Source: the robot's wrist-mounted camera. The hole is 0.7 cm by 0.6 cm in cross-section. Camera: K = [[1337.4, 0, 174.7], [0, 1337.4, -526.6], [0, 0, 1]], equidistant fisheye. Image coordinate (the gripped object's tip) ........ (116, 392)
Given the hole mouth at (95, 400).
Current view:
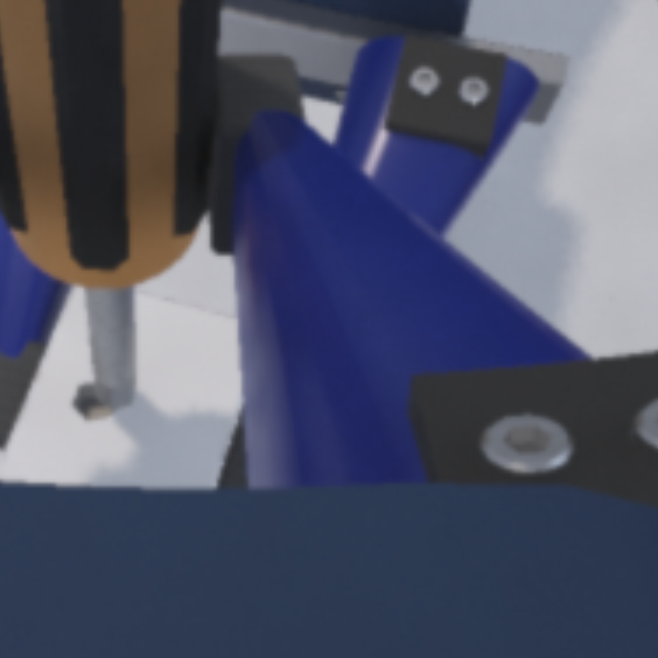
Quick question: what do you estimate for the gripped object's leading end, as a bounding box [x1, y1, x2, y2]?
[96, 375, 135, 410]
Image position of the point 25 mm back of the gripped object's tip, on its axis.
(112, 328)
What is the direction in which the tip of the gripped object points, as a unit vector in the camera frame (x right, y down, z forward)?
[-0.01, 0.87, 0.50]
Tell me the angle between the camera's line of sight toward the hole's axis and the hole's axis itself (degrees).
17.7
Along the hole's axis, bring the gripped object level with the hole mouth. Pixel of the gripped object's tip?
(116, 395)
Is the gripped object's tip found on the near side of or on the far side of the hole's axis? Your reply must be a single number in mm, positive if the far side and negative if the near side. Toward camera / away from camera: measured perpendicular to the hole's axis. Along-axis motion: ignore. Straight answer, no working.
1
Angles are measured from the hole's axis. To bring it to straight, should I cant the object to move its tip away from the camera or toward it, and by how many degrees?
Tip away from the camera, 2.6°
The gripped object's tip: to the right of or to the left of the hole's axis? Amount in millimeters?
3 mm right
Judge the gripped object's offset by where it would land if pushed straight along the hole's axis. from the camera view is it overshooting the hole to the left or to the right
to the right
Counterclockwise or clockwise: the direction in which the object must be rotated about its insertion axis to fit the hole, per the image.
clockwise
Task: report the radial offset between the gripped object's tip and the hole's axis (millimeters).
3
